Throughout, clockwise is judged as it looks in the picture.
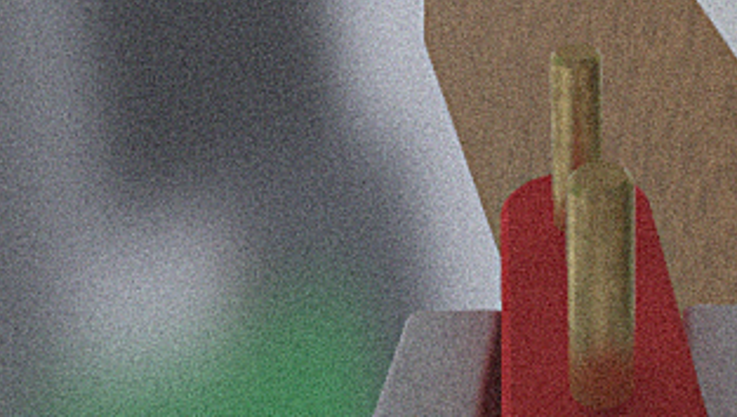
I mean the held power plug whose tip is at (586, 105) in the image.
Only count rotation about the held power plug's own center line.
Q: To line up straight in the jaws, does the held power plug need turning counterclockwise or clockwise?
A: clockwise
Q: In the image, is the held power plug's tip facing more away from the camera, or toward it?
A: toward
